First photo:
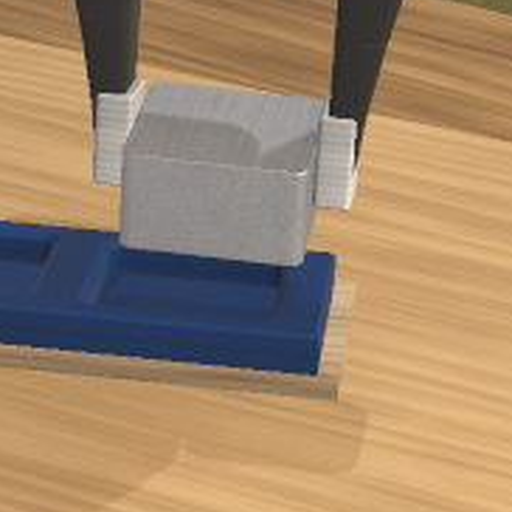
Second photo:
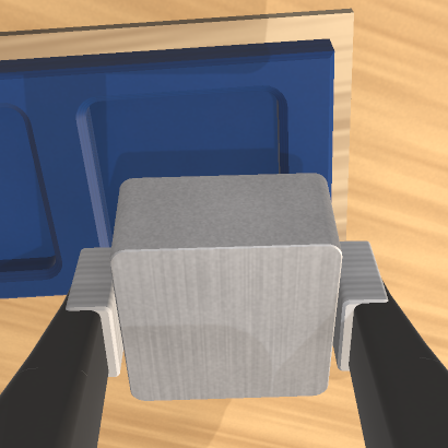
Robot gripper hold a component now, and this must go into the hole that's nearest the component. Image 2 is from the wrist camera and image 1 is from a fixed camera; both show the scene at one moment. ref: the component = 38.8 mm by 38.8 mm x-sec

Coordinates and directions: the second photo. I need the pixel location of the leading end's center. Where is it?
x=225, y=255
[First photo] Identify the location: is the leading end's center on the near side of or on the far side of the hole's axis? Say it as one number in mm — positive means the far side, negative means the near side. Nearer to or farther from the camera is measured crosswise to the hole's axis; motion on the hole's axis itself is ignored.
-7.6
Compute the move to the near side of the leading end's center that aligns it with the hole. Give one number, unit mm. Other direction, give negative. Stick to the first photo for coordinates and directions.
-7.6
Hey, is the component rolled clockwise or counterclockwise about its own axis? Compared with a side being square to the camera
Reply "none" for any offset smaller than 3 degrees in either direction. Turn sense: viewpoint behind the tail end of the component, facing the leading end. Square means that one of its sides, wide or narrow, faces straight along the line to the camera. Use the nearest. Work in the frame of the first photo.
clockwise
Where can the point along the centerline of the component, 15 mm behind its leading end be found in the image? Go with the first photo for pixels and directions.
x=226, y=153
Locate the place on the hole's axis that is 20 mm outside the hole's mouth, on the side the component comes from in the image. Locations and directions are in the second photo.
x=186, y=235
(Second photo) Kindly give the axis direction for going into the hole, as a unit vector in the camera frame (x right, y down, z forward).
[-0.02, -0.58, 0.81]
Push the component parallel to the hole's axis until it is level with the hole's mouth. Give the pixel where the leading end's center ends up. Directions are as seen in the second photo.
x=224, y=213
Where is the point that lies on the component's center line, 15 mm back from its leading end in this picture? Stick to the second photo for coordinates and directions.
x=227, y=306
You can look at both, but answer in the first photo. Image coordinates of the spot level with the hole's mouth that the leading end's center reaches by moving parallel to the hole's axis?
x=217, y=292
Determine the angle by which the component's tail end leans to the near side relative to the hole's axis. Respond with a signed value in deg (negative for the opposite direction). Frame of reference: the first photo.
7.4
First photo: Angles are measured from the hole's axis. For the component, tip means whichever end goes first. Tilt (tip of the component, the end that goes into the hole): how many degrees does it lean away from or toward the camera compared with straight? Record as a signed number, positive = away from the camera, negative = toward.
7.4°
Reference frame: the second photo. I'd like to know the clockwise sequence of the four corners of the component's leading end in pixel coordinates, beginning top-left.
x=117, y=177, x=328, y=171, x=315, y=320, x=138, y=326
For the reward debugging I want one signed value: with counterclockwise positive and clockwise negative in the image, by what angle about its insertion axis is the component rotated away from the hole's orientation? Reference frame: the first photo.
-2.3°
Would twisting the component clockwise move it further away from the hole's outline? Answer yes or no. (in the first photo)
Yes
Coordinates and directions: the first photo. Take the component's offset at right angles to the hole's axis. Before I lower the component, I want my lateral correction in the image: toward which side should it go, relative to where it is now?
The left.
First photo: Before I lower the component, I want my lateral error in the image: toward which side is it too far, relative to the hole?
The right.
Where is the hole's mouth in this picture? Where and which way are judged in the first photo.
x=188, y=278
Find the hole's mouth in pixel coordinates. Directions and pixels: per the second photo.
x=189, y=187
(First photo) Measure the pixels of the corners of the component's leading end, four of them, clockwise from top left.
x=149, y=169, x=323, y=189, x=301, y=268, x=116, y=246
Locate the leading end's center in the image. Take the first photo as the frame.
x=222, y=217
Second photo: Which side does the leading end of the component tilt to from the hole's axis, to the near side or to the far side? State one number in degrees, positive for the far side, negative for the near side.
-7.4
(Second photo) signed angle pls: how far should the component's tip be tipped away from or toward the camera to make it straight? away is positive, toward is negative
+7.4°
